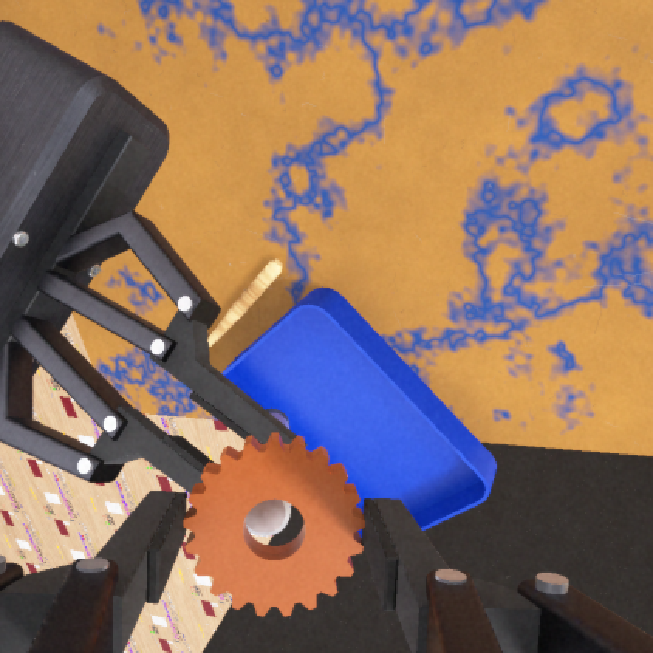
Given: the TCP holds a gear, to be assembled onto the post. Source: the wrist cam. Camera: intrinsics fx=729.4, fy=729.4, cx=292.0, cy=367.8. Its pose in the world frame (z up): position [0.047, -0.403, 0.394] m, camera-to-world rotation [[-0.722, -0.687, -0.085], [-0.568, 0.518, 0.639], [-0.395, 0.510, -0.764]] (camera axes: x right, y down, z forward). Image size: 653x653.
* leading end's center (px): (274, 517)
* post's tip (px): (264, 512)
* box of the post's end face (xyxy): [242, 491, 285, 533]
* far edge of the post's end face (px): (262, 533)
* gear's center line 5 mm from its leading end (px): (274, 524)
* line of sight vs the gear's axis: 18 degrees
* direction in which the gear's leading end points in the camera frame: [-0.01, -0.11, 0.99]
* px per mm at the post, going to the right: 4.2
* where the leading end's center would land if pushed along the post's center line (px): (275, 498)
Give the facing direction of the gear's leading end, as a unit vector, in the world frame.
[0.00, 0.59, -0.81]
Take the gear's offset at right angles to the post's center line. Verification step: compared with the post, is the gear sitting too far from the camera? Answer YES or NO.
NO
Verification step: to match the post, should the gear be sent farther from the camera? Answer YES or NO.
YES
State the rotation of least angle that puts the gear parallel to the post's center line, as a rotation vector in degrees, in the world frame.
[0, 0, 0]
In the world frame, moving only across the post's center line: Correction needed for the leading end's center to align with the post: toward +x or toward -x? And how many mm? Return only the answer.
-x, 0.3 mm
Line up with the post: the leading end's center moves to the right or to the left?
left
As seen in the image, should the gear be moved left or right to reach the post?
Left
